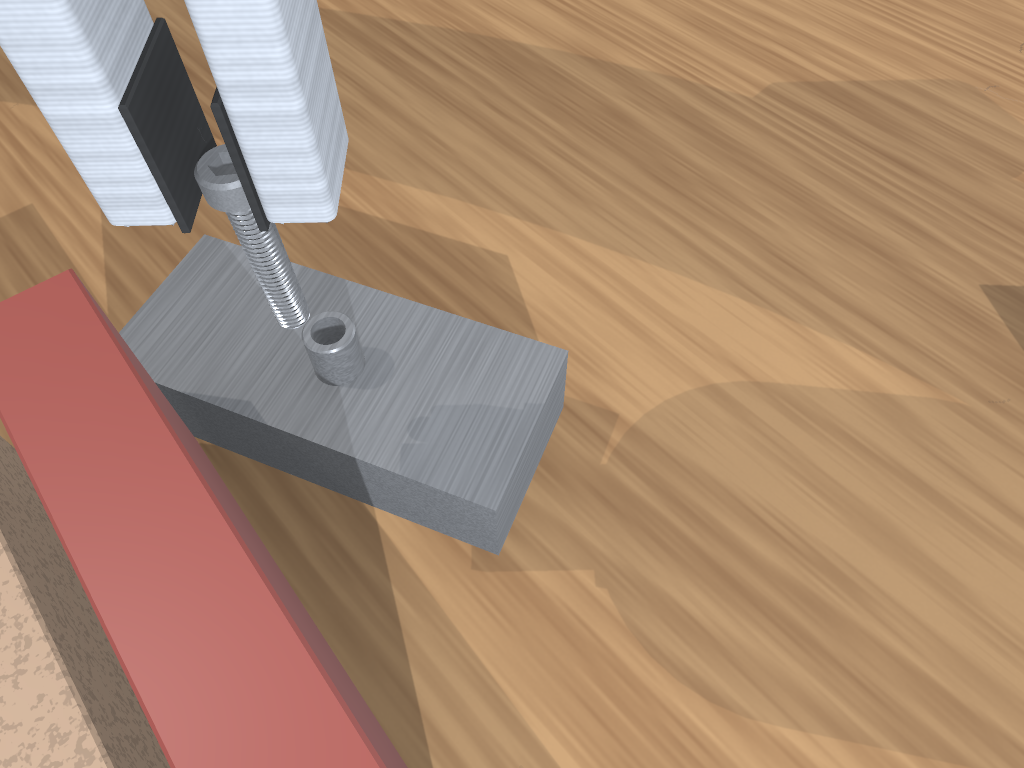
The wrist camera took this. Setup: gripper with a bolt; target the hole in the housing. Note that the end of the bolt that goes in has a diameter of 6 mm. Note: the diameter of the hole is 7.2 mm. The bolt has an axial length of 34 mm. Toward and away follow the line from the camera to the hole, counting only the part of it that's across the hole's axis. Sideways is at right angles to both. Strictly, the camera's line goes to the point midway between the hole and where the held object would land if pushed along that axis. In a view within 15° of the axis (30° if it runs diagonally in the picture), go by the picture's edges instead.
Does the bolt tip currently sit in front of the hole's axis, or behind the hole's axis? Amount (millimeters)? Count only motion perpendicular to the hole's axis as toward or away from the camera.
12 mm in front
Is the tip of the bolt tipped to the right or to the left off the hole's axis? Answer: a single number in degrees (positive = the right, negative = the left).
1
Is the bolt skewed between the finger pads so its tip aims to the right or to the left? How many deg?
1° right
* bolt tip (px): (293, 316)
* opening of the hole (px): (328, 330)
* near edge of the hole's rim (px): (333, 343)
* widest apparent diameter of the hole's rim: 36 px
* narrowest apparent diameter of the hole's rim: 27 px
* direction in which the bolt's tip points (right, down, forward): [0.02, 0.54, 0.84]
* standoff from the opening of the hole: 21 mm
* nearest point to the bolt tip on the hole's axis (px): (303, 259)
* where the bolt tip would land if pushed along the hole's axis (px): (320, 384)
